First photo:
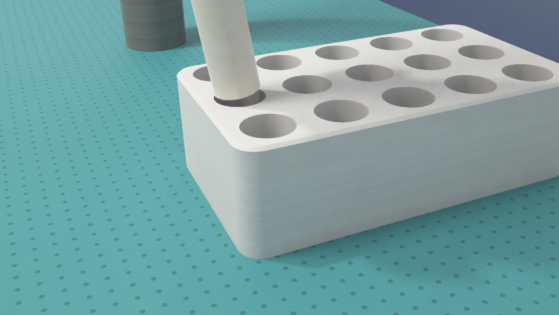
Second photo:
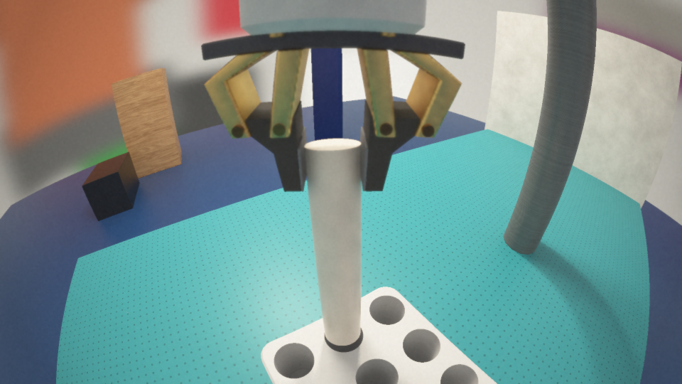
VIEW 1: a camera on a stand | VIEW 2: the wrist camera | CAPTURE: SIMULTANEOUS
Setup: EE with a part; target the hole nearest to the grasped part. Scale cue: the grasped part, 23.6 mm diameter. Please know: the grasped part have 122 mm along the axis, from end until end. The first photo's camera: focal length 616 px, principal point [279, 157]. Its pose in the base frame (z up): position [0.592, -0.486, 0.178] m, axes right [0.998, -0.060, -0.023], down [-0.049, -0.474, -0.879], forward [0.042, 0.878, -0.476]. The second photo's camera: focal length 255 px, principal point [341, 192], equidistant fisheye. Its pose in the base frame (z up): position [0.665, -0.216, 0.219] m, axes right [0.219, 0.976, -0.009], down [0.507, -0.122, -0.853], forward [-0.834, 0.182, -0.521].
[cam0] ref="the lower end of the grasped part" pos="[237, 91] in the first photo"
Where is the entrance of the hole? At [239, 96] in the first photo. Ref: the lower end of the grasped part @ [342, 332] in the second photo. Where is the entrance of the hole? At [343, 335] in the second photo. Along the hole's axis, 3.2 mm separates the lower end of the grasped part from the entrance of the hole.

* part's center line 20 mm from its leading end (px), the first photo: [229, 53]
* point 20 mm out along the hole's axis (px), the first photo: [237, 58]
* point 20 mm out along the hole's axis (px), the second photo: [343, 321]
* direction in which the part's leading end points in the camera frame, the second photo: [0.04, 0.92, 0.38]
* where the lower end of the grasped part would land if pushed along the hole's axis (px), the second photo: [342, 334]
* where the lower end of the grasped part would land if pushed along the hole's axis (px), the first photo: [238, 97]
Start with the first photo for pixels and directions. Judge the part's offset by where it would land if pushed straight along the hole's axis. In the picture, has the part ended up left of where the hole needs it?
Yes
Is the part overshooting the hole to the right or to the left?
left
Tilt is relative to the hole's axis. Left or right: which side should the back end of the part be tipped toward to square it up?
Right
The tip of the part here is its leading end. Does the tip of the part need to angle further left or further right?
Further left
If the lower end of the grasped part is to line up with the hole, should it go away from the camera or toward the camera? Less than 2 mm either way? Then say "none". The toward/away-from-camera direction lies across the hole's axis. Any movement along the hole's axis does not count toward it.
none
